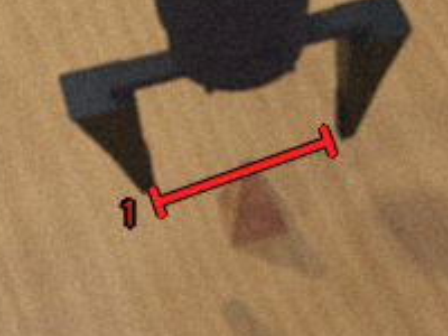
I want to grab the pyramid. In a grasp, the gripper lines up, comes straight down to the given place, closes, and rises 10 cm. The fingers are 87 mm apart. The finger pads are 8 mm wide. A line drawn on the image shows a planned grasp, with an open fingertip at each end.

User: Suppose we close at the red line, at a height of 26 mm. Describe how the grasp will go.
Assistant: It's held firmly, and lifts cleanly.
